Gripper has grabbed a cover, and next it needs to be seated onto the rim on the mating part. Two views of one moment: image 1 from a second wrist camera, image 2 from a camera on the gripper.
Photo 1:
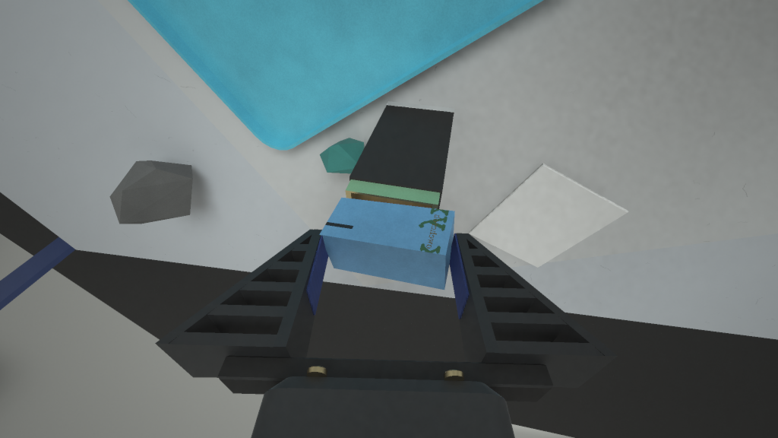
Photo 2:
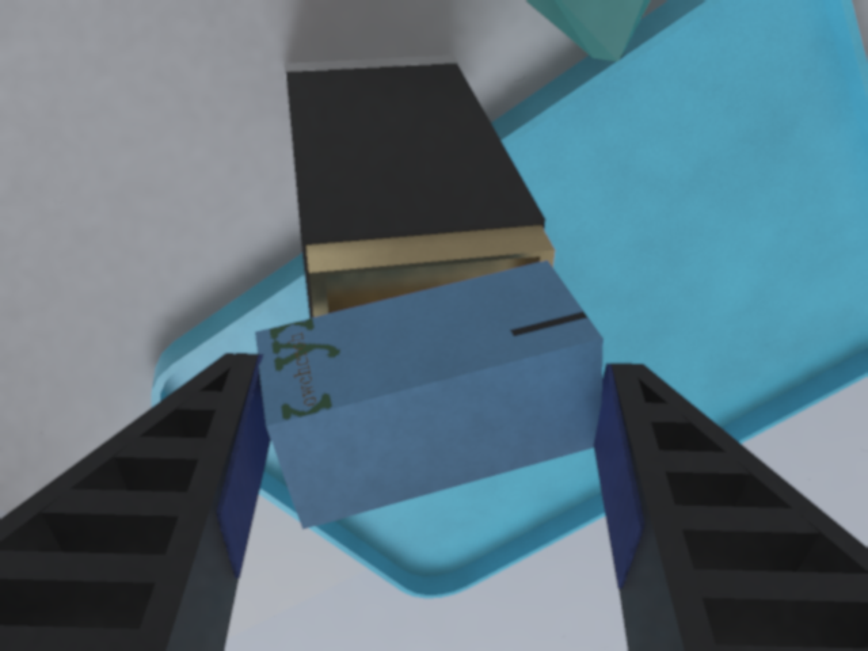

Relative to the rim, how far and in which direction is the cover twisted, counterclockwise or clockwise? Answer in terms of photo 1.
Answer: It's twisted 7° counterclockwise.
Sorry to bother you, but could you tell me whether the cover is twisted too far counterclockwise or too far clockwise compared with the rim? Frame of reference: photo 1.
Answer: Counterclockwise
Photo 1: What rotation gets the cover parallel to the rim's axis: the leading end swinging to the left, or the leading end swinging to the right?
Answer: Left
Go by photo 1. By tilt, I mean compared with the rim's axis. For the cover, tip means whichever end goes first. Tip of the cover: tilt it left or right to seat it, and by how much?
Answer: Left by 4°
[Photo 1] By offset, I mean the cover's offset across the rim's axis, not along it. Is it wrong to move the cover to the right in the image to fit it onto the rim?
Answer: Yes
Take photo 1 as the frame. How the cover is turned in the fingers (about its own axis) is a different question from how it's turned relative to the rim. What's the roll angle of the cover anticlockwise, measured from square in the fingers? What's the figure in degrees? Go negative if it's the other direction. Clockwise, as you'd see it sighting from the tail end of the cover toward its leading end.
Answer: 8
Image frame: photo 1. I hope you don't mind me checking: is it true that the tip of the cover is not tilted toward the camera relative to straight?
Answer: No
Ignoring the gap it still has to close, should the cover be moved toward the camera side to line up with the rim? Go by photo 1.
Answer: No
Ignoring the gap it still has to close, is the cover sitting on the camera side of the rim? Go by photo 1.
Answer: Yes
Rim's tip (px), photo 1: (390, 210)
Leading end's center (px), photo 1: (397, 222)
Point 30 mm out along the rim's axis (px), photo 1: (373, 262)
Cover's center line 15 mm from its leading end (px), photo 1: (387, 249)
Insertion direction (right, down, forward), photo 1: [0.22, -0.69, 0.69]
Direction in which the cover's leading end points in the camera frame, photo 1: [0.29, -0.71, 0.65]
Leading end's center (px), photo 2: (413, 347)
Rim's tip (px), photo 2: (434, 300)
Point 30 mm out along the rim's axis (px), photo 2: (472, 423)
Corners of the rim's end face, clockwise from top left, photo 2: (309, 272), (555, 250), (545, 324), (317, 348)
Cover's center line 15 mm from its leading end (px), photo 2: (436, 406)
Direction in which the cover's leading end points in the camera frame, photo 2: [-0.25, -0.58, 0.78]
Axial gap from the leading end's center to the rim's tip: 8.9 mm
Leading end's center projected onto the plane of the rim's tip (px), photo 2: (405, 315)
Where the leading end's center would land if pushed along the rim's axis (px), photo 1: (401, 208)
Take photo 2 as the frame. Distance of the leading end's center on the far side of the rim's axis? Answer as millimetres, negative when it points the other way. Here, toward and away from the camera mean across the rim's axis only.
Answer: 1.5
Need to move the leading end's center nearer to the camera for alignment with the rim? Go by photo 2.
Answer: Yes
